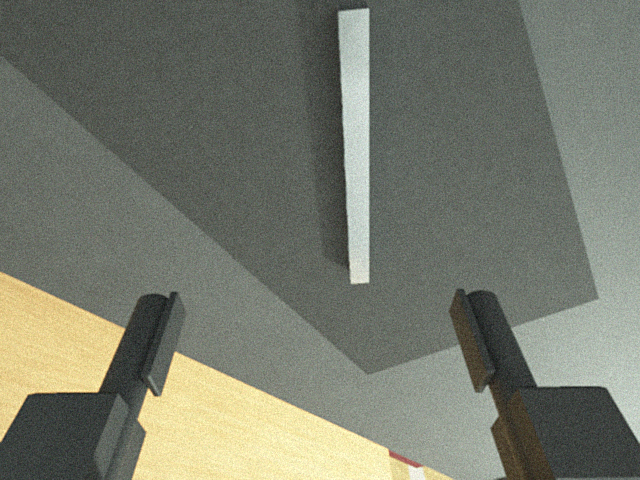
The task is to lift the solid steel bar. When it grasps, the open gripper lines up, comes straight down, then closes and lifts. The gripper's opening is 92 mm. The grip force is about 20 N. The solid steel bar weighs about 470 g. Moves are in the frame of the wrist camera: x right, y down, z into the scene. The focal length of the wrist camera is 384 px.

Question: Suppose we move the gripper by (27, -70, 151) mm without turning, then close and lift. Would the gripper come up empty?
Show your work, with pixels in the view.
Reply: Open fingertips: (293, 173) and (418, 172)
Their height above the table: 9 mm
Way in: clear.
The fingers overlap it by 8 mm from their tips.
Width at the pads: 16 mm
Once gripped, the pads press on it about 5° from head-on.
Weight: about 470 g
Center of mass: (356, 175), 3 mm horizontally from the middle of where it's gripped
The pads can hold that.
Answer: No

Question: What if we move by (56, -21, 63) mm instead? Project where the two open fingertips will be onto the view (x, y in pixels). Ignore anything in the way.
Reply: (337, 241) and (519, 239)

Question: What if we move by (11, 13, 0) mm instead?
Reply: (215, 339) and (484, 336)

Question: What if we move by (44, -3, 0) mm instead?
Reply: (311, 292) and (580, 289)

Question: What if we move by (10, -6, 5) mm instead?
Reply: (217, 283) and (477, 280)

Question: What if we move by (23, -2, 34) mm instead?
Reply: (265, 284) and (478, 281)

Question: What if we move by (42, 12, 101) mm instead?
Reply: (311, 294) and (463, 293)

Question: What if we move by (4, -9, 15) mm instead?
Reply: (207, 270) and (448, 268)
